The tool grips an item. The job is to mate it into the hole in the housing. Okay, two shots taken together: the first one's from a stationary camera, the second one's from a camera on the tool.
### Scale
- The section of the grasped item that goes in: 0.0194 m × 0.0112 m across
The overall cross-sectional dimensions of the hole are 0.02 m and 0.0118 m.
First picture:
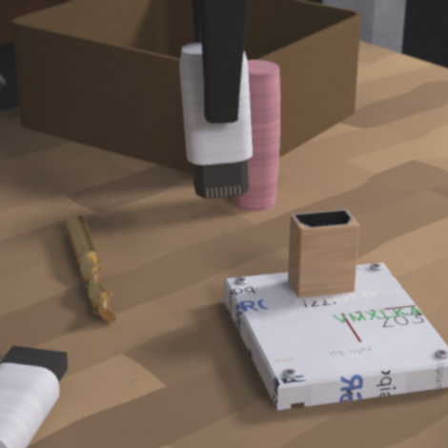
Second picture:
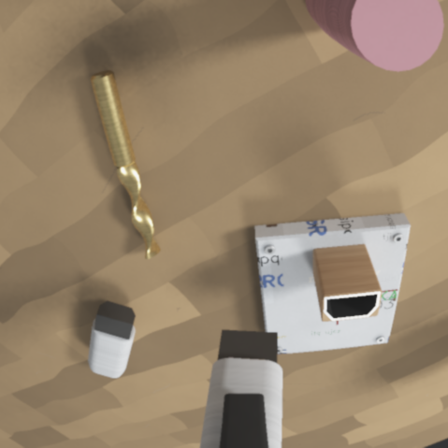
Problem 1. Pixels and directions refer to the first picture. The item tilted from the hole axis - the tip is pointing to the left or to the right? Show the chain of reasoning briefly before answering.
Tip at (222, 191)
20 mm back along its center line: (218, 139)
If it were straight, that would be at (222, 139)
The difference has a component of 3.9 px to the left
At about 2.82 px/mm, that's 3.9 / 2.82 = 1.4 mm
Its tail end leans asin(1.4 / 20) = 4° that way, so its tip points to the right
=> right
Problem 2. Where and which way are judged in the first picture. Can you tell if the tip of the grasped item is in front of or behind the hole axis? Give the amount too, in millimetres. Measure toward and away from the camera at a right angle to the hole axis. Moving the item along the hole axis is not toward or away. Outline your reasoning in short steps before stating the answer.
The first picture: tip at (222, 191), hole at (324, 219)
The second picture: tip at (249, 340), hole at (351, 306)
Let g be the gap along the axis, d the offset away from the first picture's camera, and s the offset to the right in the first picture
s ≈ -38.2 mm
In the first picture it looks 8.1 mm out along the axis: 0.91 g + 0.42 d + 0.02 s = 8.1
In the second picture it looks 2.9 mm out along the axis: 0.75 g - 0.58 d + 0.33 s = 2.9
Solving: g = 13.8 mm, d = -8.9 mm
=> 8.9 mm in front
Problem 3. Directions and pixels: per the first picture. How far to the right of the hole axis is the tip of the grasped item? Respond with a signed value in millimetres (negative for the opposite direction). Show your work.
Tip at (222, 191), hole at (324, 219)
Gap along the axis ≈ 13.9 mm
Pushed straight in, it lands at (221, 226)
Its miss has a component of 102.4 px to the left
Scale that way ≈ 2.68 px/mm
Offset = 102.4 / 2.68 = 38.2 mm
=> -38.2
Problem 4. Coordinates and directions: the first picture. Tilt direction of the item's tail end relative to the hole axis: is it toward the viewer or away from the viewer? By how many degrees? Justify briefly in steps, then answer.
If it were straight, the item would be seen about 66° from end-on
It's seen about 67° from end-on
Its tail end leans 67 - 66 = 1° away from the viewer, so its tip points toward the viewer
=> 1 degree away
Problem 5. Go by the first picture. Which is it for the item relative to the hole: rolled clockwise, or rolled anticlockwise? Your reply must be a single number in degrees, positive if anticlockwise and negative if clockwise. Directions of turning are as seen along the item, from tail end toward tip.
-6
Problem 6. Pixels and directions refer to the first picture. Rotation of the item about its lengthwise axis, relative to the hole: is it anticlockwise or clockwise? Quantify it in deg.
6 degrees clockwise
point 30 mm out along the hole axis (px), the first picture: (328, 144)
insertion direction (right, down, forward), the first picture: [-0.04, 0.88, 0.47]
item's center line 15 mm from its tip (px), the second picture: (246, 374)
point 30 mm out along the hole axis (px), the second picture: (367, 370)
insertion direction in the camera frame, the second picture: [0.00, -0.57, 0.82]
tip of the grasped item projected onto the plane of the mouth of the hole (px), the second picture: (249, 312)
